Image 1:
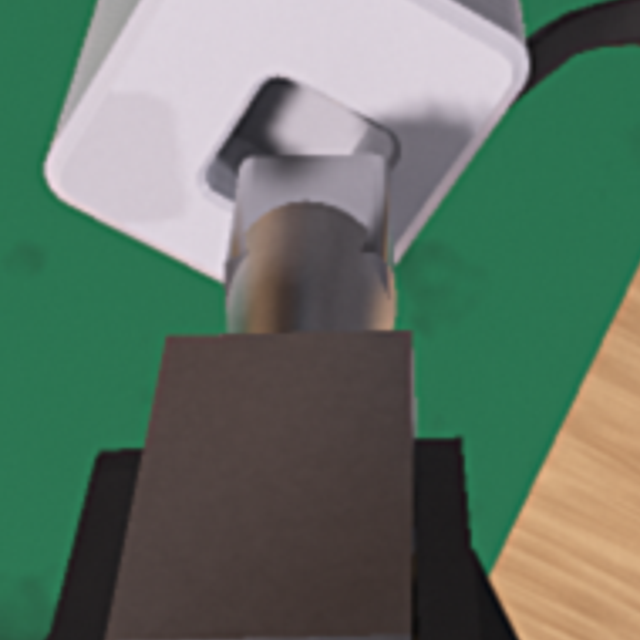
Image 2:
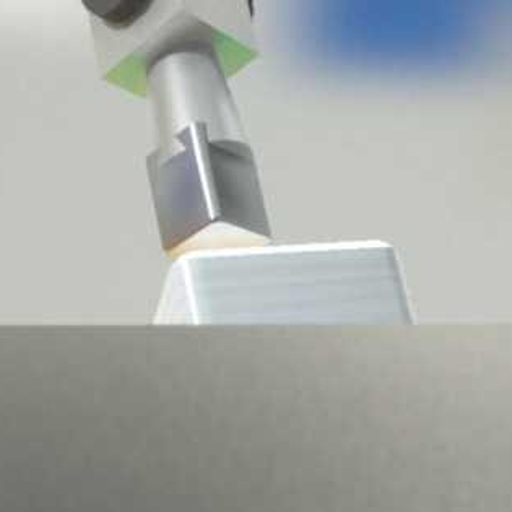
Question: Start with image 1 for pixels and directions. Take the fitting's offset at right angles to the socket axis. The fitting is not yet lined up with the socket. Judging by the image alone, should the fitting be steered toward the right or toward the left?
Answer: Toward the left
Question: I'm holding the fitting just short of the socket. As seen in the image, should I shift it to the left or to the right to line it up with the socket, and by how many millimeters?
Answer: To the left, 2 mm
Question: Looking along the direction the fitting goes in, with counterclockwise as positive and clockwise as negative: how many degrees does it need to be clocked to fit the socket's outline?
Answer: -34°
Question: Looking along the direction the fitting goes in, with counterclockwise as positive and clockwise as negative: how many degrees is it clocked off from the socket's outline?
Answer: 34°
